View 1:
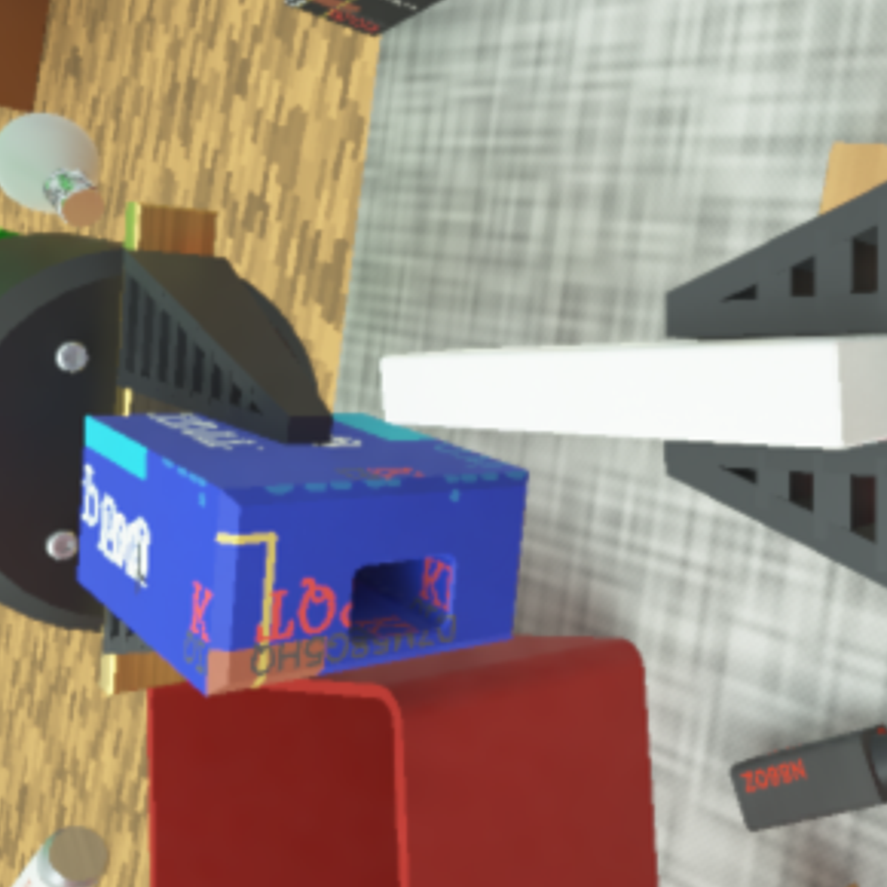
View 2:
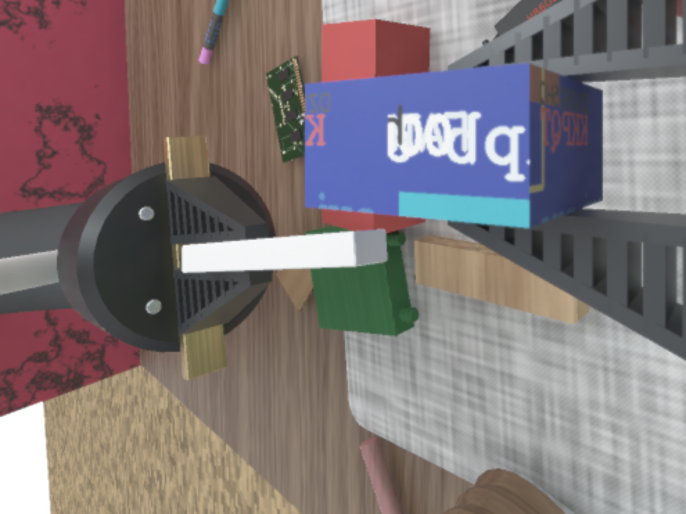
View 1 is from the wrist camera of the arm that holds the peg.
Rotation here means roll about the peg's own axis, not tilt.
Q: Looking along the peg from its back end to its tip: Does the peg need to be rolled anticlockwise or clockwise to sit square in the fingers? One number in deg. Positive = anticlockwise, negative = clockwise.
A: -5

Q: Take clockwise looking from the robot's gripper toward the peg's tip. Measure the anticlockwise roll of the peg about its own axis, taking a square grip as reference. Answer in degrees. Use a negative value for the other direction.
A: 5

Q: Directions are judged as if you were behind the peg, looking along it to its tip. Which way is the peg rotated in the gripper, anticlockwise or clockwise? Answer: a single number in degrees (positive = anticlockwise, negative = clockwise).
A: 5

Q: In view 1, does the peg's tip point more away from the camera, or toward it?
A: Away

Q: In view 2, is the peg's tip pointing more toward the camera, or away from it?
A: Toward
